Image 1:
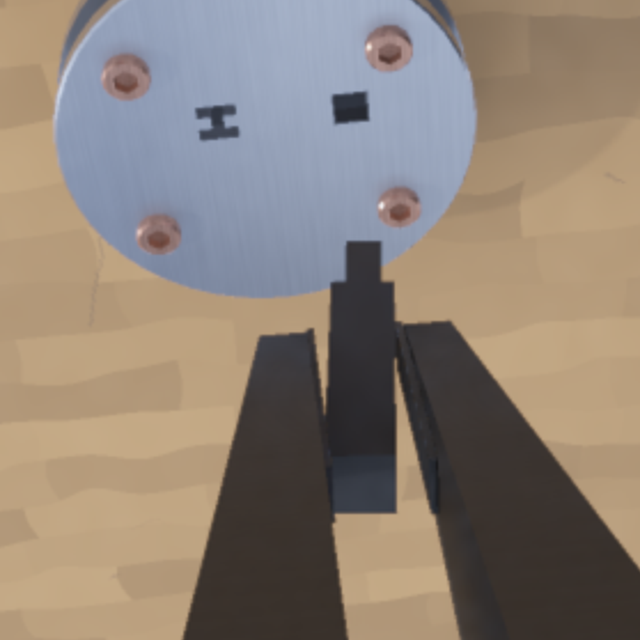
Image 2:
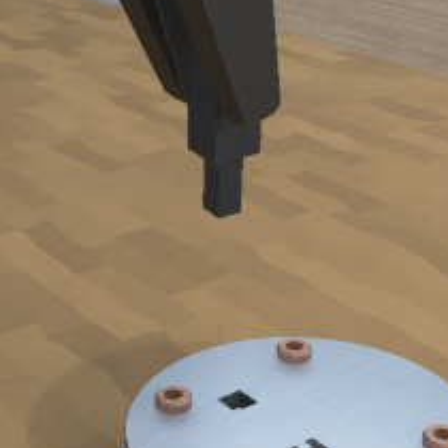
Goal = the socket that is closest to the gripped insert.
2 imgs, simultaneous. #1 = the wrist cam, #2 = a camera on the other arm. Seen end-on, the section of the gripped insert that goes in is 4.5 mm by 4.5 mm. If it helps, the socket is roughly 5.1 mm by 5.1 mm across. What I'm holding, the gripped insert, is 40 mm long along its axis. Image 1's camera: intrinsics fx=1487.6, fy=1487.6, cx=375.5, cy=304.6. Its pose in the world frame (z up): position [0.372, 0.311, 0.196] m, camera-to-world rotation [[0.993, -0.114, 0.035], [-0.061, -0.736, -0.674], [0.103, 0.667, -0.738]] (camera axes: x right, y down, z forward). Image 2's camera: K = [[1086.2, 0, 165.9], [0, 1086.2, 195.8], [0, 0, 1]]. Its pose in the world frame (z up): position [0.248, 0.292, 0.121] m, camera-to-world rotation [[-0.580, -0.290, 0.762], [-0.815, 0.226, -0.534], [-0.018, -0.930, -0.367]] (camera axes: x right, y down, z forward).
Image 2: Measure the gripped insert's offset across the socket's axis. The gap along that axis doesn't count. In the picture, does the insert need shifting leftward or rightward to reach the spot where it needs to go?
It needs shifting rightward.

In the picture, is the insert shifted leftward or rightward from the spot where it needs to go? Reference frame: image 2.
It's shifted leftward.

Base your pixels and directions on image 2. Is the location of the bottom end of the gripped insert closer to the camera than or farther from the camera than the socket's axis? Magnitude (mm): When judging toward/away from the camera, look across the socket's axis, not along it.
Closer, 4.2 mm

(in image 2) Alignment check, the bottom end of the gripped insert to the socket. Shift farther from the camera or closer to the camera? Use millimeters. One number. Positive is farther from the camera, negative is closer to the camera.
4.2

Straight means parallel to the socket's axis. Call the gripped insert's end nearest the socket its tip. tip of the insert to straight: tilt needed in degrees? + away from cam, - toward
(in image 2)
-6°

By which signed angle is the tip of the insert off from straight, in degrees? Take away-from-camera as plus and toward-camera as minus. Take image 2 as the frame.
+6°

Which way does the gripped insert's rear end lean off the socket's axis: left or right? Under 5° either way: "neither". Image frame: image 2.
neither
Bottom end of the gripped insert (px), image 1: (364, 254)
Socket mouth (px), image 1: (350, 107)
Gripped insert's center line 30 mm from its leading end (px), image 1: (361, 421)
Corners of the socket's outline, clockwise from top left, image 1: (332, 95), (366, 91), (369, 120), (335, 123)
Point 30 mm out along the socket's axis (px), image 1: (371, 237)
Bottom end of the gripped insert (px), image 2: (221, 210)
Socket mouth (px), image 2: (237, 400)
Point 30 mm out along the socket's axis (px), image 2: (238, 249)
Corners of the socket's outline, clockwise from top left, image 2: (218, 399), (239, 390), (257, 402), (235, 411)
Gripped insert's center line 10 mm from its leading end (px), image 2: (223, 155)
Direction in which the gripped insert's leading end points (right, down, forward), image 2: [0.00, 0.88, 0.47]
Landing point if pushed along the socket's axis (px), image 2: (221, 413)
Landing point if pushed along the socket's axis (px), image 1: (338, 81)
